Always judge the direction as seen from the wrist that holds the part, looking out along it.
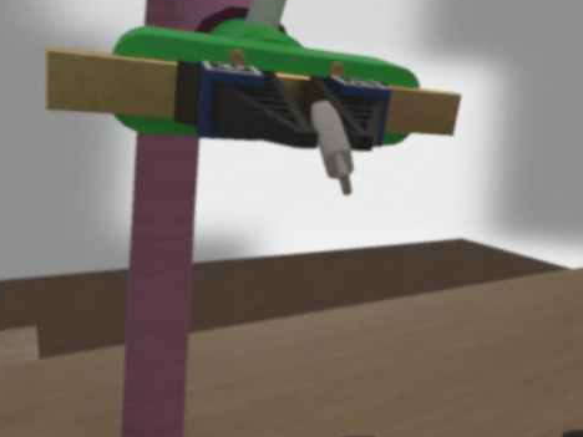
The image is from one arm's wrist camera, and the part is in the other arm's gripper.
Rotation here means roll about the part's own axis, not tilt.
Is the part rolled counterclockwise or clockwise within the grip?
Clockwise
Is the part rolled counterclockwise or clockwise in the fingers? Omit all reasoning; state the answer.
Clockwise
